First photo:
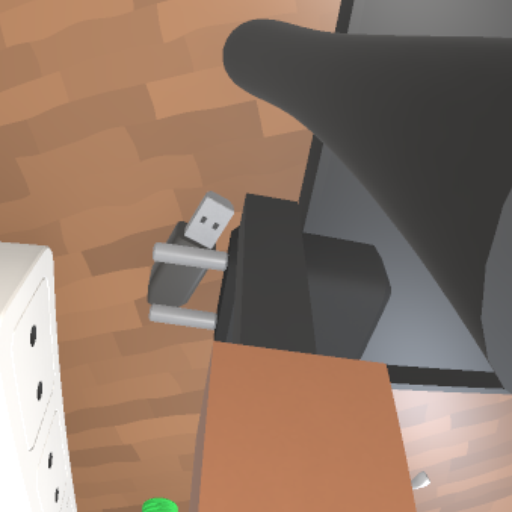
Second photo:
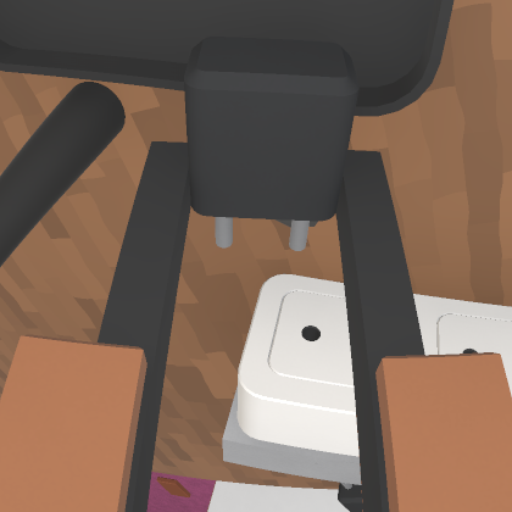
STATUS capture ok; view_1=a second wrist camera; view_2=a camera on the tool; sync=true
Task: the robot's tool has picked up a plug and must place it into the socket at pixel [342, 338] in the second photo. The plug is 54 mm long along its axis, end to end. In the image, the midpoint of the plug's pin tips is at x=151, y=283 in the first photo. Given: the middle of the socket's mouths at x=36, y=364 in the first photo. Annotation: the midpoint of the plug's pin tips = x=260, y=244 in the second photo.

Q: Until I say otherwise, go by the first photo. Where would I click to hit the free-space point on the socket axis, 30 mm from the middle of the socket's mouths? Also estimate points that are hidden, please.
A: x=145, y=376
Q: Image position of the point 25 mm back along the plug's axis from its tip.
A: x=254, y=298
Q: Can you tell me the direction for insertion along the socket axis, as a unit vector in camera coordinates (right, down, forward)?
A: [-0.99, -0.10, -0.13]
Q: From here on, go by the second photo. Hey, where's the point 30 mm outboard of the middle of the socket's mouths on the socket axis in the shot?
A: x=361, y=270
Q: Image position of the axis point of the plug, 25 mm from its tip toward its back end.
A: x=265, y=170
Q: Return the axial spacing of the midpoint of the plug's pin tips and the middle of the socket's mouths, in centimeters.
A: 3.00
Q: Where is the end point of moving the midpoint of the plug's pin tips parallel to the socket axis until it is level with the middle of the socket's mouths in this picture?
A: x=256, y=315
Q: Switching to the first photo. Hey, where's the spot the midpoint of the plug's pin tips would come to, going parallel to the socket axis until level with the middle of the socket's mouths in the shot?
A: x=32, y=271
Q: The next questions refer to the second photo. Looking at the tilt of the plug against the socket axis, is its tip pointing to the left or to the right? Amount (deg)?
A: 1° left
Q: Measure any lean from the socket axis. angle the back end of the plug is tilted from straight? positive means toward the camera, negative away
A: +3°
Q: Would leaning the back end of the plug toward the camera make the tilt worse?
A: Yes
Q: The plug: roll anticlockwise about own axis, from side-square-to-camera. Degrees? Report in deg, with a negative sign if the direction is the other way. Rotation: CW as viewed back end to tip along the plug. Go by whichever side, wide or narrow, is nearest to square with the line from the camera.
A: 2
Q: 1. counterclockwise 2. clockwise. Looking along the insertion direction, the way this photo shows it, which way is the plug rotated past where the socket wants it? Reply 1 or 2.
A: 1
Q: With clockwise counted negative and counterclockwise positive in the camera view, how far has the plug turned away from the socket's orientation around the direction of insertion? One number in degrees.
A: +11°
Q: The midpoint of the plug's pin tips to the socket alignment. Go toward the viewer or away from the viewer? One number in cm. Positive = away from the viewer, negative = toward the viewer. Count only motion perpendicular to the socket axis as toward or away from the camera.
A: -0.37
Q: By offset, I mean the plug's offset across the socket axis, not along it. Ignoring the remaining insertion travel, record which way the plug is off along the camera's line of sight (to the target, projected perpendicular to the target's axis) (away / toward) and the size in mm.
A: Away, 3.7 mm
